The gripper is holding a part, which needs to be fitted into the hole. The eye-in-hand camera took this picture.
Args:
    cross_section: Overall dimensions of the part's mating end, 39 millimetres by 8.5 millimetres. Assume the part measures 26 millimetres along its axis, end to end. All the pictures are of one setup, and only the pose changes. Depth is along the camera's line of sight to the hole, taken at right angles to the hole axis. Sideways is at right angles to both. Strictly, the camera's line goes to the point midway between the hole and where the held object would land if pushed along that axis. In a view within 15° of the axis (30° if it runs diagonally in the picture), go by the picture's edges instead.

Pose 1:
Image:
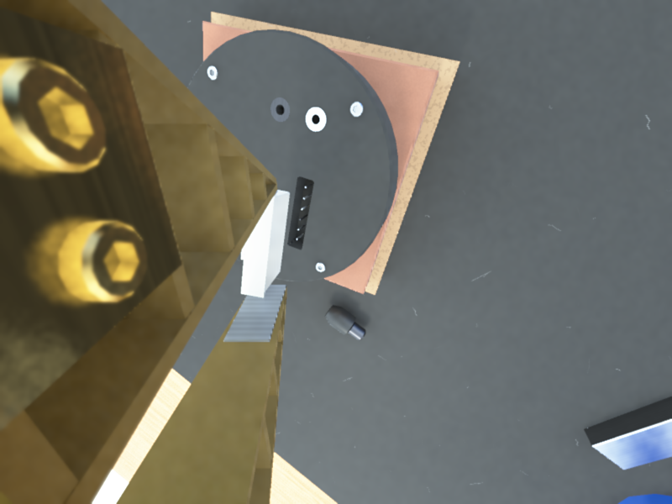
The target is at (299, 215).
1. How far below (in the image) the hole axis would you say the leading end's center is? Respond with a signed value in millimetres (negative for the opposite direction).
0.9
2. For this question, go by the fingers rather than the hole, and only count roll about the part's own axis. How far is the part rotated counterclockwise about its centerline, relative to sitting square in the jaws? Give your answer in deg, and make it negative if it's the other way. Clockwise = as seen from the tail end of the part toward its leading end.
-10
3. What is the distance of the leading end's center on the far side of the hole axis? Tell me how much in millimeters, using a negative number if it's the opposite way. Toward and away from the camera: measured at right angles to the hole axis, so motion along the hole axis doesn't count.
3.2
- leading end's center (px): (275, 232)
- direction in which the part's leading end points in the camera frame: [0.06, -0.29, 0.96]

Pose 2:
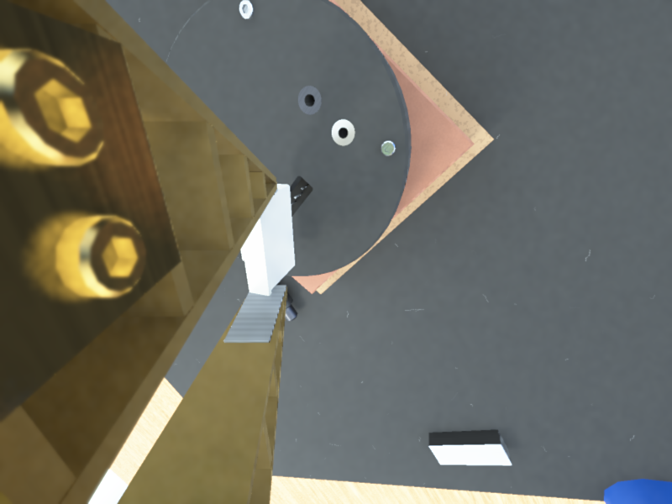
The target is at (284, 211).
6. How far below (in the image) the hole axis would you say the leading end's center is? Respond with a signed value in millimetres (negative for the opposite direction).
5.9
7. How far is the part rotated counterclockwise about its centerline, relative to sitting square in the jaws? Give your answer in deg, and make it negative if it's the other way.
0
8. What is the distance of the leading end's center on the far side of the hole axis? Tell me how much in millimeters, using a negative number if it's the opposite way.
-1.7
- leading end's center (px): (284, 226)
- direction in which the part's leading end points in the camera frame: [0.29, -0.40, 0.87]

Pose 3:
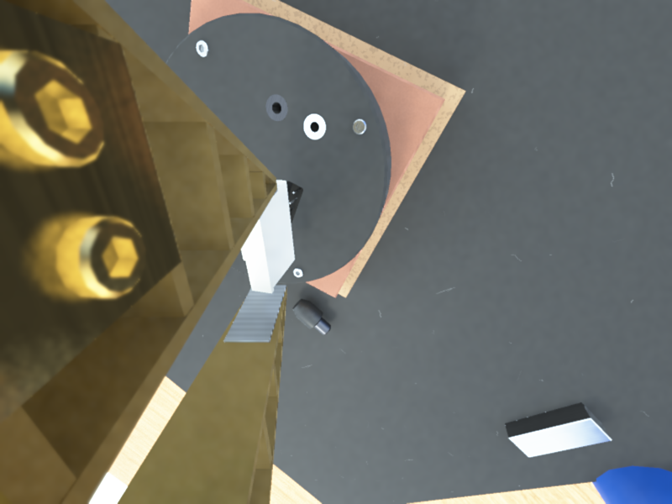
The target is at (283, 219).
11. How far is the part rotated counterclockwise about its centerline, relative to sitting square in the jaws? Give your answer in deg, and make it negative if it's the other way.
0
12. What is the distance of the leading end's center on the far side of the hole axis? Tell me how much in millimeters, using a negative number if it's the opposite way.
-6.5
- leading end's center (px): (282, 222)
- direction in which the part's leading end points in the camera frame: [0.25, -0.48, 0.84]

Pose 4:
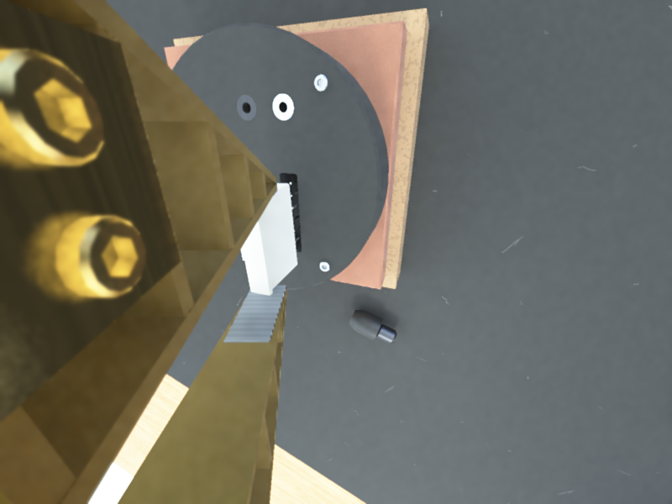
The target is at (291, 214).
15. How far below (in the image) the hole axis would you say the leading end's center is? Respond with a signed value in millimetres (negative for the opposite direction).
3.1
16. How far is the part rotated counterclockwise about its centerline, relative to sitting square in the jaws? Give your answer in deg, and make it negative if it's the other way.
2
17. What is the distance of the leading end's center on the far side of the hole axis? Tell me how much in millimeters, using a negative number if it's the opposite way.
-0.8
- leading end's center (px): (285, 226)
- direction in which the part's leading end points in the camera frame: [0.32, -0.41, 0.86]

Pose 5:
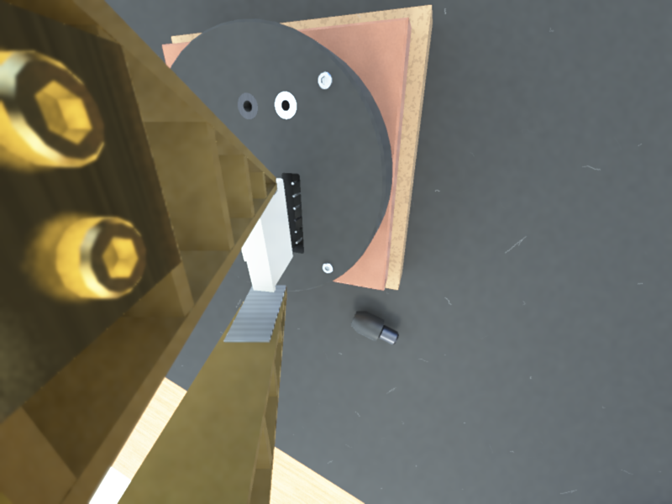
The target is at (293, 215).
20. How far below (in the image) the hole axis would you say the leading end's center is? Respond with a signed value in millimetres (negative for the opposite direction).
-1.3
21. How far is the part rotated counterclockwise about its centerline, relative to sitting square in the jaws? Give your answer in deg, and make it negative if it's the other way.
0
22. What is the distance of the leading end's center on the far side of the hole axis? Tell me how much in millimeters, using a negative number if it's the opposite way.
2.3
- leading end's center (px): (279, 220)
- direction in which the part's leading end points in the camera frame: [0.18, -0.51, 0.84]

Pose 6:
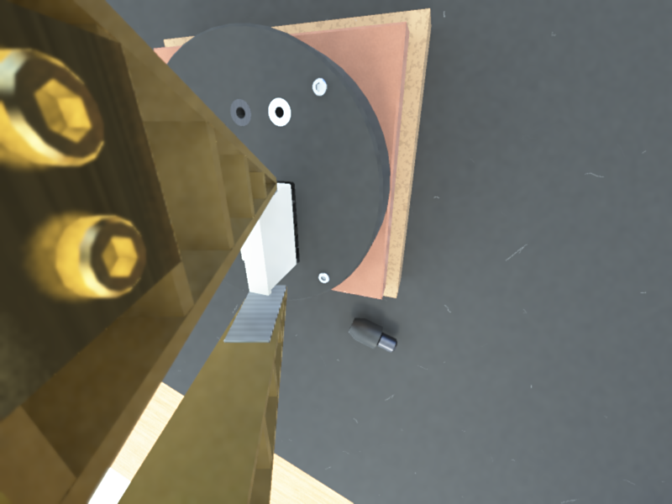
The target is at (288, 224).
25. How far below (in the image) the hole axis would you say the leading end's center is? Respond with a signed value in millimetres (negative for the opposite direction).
0.0
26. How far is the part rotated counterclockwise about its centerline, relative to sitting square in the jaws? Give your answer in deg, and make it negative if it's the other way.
0
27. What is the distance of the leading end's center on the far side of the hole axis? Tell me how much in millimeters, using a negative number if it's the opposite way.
0.0
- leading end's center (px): (285, 226)
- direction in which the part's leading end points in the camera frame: [0.32, -0.41, 0.86]

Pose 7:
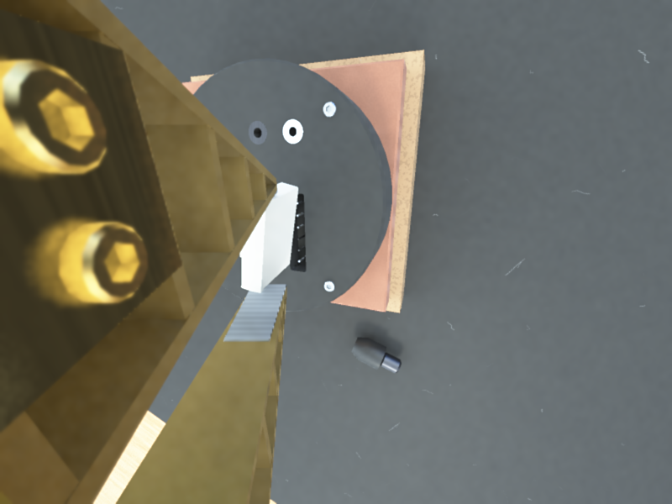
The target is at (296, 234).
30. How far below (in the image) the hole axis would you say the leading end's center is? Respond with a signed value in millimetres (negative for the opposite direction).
-5.6
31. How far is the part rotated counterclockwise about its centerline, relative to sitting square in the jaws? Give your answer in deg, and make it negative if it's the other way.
-11
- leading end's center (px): (285, 226)
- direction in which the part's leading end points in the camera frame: [0.32, -0.41, 0.86]

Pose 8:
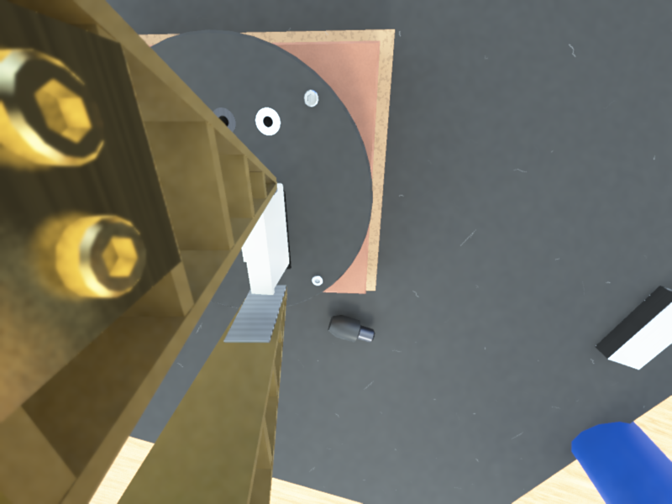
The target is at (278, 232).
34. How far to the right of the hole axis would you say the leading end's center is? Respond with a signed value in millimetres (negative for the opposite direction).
-0.2
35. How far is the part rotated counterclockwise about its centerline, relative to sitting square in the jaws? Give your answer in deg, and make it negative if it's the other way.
0
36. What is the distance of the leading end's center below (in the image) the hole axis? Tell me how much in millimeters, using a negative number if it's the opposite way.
-3.2
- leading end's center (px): (277, 225)
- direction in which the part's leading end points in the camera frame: [0.11, -0.42, 0.90]
